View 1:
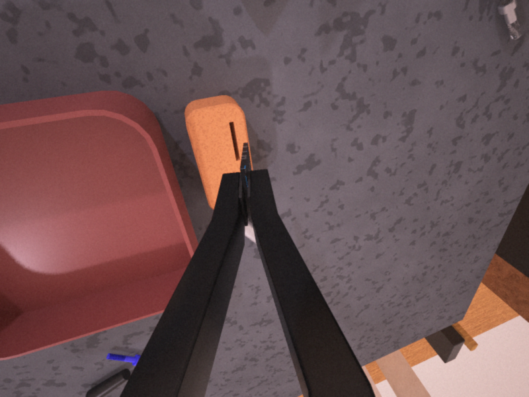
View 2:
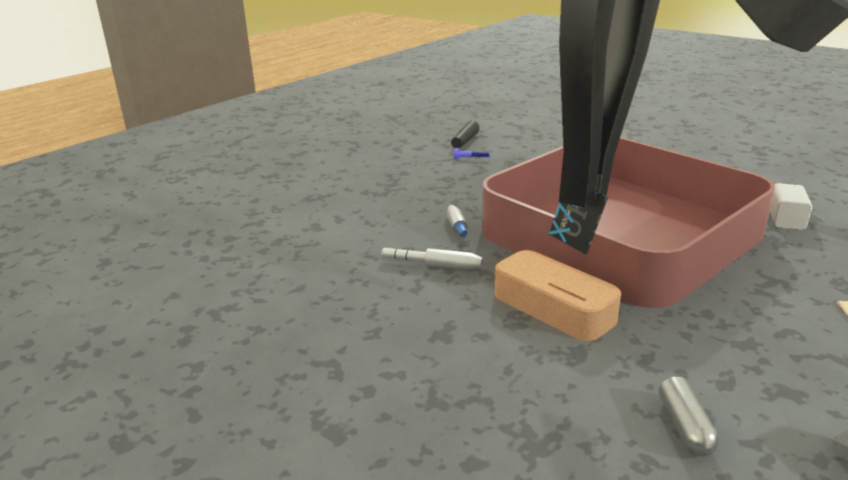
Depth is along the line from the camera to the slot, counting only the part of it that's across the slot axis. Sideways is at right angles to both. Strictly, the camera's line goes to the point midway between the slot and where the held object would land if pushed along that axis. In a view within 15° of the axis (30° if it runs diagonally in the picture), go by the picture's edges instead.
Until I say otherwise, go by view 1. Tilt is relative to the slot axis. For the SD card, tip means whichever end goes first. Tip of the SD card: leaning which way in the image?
Right
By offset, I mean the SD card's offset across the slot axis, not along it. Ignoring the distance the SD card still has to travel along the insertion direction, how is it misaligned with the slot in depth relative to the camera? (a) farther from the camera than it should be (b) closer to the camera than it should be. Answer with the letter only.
a
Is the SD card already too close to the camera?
No
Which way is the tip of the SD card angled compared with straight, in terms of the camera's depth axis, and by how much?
Away from the camera, 11°
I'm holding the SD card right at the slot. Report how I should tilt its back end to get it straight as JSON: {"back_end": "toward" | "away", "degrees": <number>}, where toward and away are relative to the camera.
{"back_end": "away", "degrees": 11}
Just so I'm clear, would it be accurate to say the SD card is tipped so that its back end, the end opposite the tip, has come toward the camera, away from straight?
Yes
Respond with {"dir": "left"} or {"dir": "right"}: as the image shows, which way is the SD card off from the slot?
{"dir": "right"}
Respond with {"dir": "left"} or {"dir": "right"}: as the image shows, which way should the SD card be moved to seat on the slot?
{"dir": "left"}
